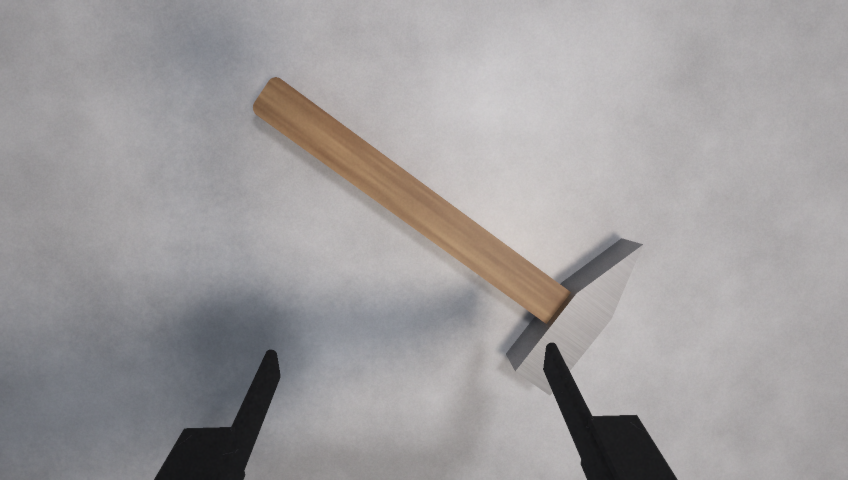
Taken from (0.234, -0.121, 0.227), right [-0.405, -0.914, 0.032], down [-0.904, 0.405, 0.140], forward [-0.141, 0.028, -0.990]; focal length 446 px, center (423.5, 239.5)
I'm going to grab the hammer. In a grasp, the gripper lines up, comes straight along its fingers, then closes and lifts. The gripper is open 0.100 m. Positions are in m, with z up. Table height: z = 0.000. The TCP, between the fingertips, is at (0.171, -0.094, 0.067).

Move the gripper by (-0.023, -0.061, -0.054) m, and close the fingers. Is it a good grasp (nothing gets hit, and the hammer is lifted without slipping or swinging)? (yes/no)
yes

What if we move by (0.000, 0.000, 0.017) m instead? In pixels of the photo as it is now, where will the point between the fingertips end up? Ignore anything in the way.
(413, 381)

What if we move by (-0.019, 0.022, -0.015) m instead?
(383, 407)
